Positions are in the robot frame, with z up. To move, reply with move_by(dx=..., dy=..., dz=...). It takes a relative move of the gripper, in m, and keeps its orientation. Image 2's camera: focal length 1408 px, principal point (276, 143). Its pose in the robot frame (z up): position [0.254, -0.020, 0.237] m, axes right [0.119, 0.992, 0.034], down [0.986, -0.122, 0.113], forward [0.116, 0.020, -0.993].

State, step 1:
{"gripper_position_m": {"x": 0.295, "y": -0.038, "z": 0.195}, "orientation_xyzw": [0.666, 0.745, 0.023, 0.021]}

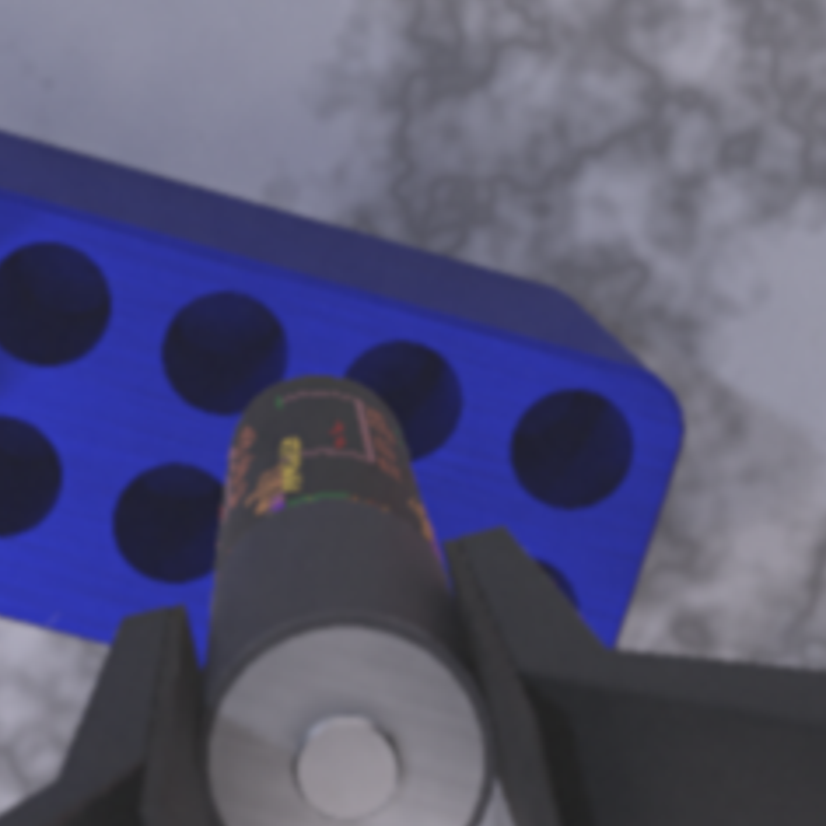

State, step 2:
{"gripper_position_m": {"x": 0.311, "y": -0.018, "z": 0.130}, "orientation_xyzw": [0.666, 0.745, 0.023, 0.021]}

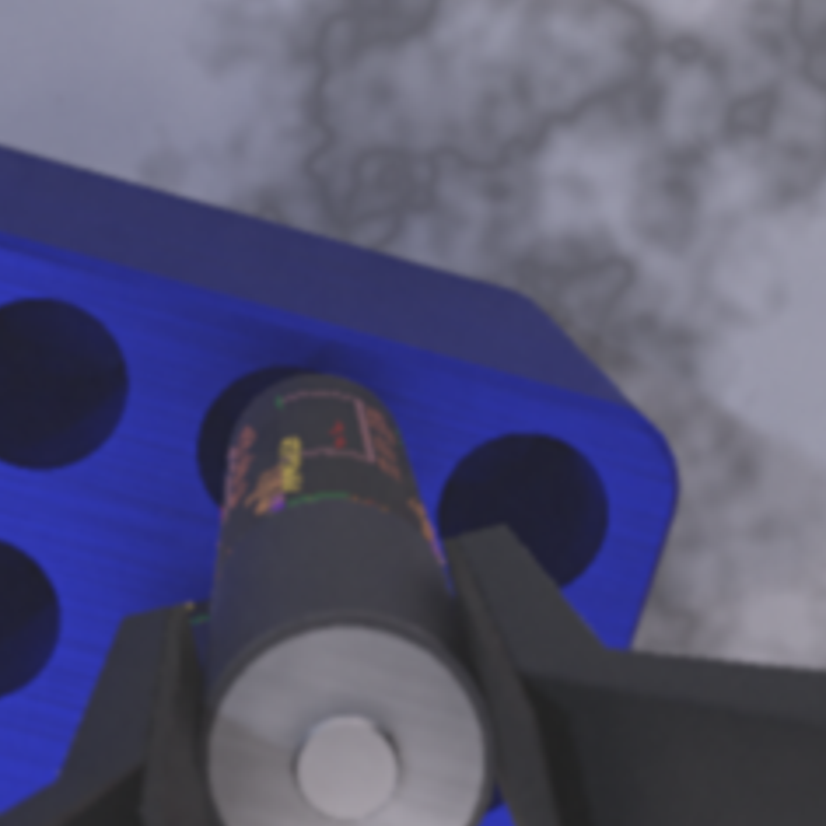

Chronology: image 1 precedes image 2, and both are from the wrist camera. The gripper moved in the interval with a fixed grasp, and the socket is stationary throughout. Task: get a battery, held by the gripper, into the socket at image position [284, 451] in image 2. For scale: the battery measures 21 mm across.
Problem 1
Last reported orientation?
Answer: [0.666, 0.745, 0.023, 0.021]
